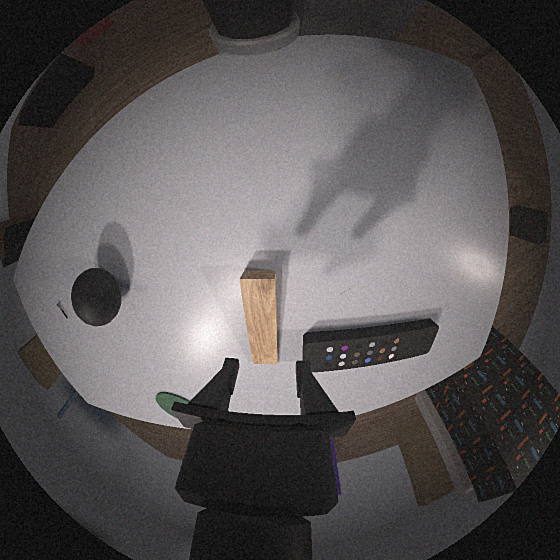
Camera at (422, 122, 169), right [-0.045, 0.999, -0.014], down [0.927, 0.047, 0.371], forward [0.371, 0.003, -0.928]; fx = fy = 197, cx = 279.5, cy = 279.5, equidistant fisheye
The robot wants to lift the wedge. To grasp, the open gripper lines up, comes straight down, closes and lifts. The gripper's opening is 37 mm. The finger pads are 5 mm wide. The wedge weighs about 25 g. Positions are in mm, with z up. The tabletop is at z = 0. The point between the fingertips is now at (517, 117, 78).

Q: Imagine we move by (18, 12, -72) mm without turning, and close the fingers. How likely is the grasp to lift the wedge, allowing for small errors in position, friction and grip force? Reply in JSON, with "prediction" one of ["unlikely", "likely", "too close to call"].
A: {"prediction": "unlikely"}

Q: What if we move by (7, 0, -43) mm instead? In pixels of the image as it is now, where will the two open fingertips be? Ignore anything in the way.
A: (248, 333) and (292, 334)

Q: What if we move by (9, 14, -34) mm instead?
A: (264, 342) and (308, 342)

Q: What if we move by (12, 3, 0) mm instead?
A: (244, 374) and (297, 375)

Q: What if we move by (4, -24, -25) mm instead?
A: (216, 340) and (262, 343)

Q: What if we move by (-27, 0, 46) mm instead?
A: (215, 393) and (307, 398)

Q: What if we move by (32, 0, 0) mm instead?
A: (242, 390) and (291, 392)

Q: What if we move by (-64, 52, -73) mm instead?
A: (313, 245) and (354, 247)

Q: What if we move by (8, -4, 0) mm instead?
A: (234, 369) and (288, 372)
